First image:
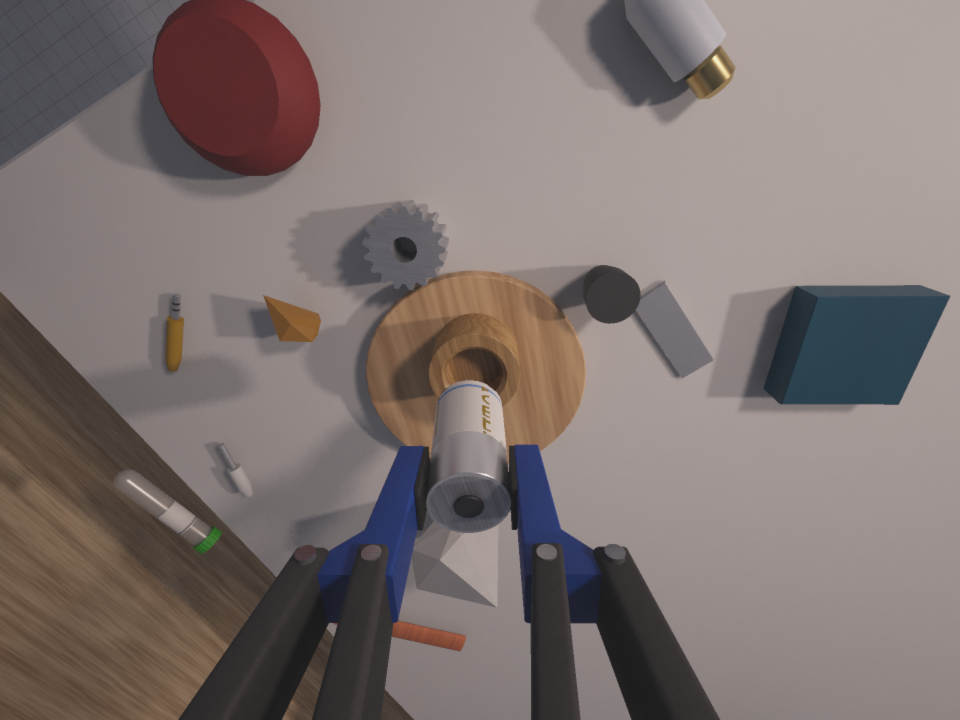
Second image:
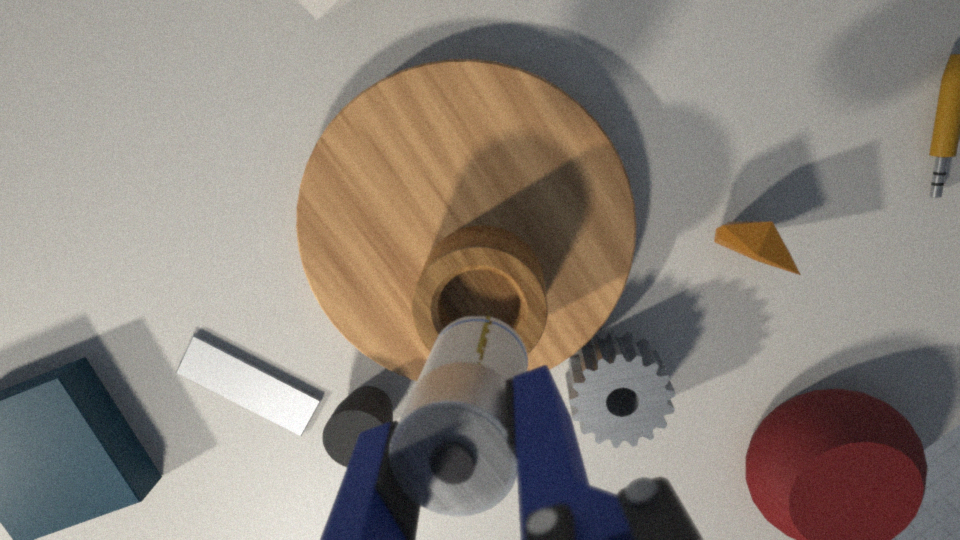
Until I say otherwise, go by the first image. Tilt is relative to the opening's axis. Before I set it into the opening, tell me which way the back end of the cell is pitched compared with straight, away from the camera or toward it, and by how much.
Away from the camera by 2.9°
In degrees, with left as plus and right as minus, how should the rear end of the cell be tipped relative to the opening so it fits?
+2.5°
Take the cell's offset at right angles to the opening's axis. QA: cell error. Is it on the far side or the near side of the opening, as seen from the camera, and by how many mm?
Near side, 2.4 mm
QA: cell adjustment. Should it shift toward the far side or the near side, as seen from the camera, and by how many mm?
Far side, 2.4 mm
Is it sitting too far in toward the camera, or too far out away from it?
Too far in toward the camera
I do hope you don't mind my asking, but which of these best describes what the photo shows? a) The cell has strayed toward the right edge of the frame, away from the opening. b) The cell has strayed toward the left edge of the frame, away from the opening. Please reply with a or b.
b
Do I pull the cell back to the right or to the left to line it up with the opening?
right
